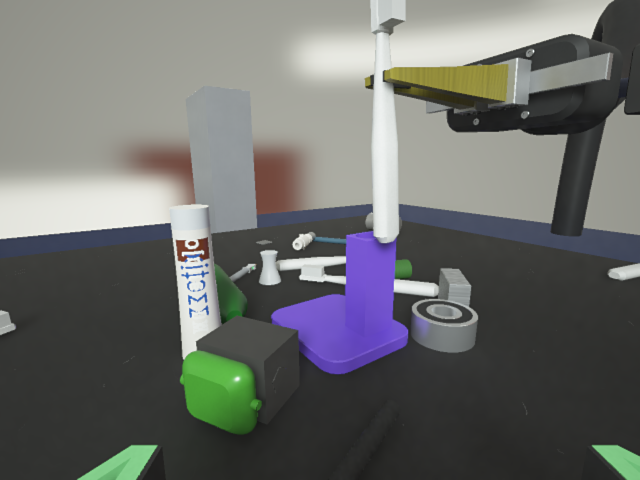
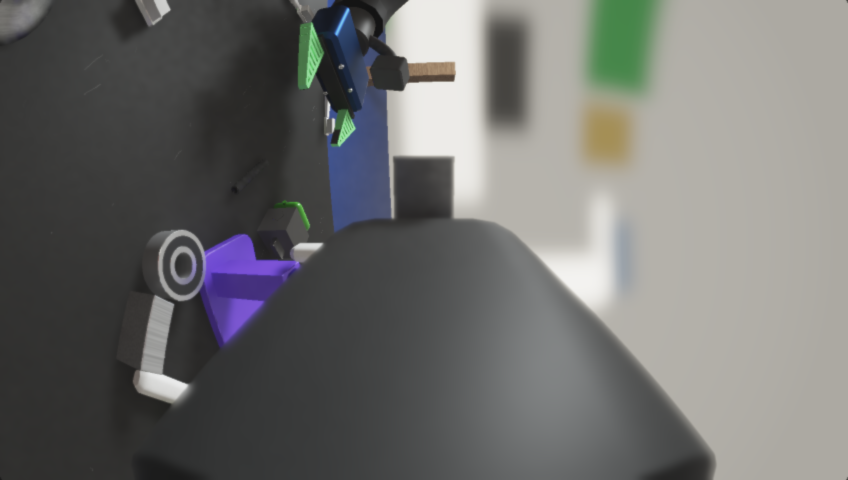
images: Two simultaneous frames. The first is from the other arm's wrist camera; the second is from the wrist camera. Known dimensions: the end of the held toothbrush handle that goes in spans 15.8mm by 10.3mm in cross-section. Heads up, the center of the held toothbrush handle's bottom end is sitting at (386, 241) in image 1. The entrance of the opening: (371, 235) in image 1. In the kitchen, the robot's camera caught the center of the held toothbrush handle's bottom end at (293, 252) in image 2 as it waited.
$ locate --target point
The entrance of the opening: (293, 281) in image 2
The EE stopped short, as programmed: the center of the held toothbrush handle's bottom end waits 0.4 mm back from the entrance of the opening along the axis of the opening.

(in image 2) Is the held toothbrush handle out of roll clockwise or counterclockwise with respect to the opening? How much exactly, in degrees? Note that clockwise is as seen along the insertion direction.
Clockwise, 1 deg
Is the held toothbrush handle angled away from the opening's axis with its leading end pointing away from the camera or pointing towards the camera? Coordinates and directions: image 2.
Towards
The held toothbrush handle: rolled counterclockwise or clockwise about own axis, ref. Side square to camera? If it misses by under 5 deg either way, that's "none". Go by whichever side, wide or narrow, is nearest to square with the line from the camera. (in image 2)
Counterclockwise
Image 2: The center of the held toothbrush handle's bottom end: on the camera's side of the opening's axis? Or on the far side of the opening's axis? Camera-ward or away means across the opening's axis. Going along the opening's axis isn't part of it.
Camera's side
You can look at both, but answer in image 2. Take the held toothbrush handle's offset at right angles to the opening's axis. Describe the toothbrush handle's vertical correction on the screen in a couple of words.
Move it down
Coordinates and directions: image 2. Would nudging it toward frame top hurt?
Yes
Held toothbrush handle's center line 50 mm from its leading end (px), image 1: (384, 150)
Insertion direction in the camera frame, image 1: [0.01, 0.97, 0.24]
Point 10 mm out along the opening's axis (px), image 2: (307, 281)
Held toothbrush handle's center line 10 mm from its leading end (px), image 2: (306, 252)
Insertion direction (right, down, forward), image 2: [-1.00, 0.01, 0.06]
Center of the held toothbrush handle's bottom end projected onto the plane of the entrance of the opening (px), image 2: (292, 252)
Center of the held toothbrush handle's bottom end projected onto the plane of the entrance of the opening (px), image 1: (386, 241)
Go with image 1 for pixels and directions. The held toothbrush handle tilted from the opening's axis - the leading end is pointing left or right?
Right
